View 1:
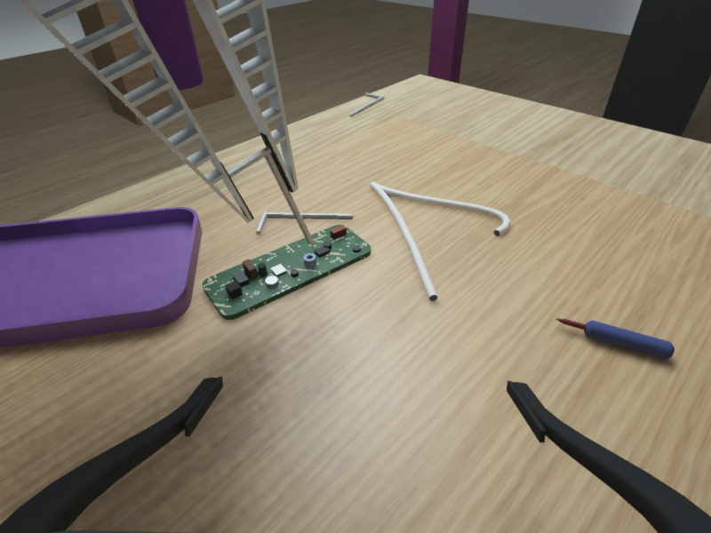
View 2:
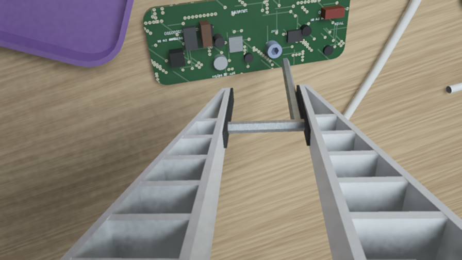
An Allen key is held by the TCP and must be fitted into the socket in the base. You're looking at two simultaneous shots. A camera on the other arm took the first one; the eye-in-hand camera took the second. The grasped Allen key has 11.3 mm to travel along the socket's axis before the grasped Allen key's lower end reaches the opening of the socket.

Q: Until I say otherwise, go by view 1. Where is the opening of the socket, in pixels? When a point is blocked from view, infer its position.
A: (309, 257)

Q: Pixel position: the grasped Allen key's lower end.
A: (311, 242)

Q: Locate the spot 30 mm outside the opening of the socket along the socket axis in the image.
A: (305, 216)

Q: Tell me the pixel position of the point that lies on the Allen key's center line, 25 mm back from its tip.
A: (295, 211)

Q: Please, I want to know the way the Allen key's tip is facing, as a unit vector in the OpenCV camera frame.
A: [0.28, 0.68, 0.68]

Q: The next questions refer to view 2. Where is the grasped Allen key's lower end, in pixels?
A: (284, 61)

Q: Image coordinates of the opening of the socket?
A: (274, 51)

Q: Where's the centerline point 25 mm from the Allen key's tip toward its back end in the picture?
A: (288, 80)

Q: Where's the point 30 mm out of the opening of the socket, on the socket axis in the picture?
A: (296, 74)

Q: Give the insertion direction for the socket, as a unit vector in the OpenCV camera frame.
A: [-0.21, -0.53, 0.82]

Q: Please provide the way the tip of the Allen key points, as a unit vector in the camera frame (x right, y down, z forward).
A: [0.07, -0.49, 0.87]

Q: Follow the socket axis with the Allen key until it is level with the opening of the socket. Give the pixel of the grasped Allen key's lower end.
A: (277, 53)

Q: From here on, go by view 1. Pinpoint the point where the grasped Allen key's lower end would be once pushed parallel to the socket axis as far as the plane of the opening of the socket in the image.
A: (312, 257)

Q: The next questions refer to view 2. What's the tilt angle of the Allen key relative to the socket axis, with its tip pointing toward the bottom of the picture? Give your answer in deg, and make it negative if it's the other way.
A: 3

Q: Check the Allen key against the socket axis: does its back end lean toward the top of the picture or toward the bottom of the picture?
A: up

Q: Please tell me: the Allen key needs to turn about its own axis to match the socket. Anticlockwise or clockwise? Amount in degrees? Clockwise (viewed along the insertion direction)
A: Hard to tell from this view: probably between 12° clockwise and 20° anticlockwise. I'd look again from closer, or from another side.

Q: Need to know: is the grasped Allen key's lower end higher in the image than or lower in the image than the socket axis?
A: lower

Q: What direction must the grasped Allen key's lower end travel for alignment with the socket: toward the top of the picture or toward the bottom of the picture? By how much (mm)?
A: 1.2 mm up

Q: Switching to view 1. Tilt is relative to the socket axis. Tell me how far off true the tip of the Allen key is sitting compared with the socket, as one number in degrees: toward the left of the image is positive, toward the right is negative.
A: -16°

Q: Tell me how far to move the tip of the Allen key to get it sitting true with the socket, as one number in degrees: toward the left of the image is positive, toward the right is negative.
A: 16°

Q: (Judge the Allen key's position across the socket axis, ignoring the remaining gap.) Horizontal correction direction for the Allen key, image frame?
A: left

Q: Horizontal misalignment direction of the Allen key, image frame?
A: right
